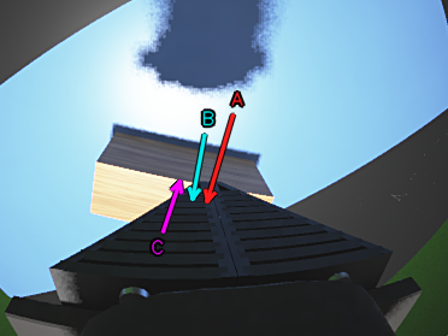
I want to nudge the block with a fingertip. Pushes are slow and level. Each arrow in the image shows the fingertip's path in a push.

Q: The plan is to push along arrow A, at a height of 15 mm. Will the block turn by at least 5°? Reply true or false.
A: true
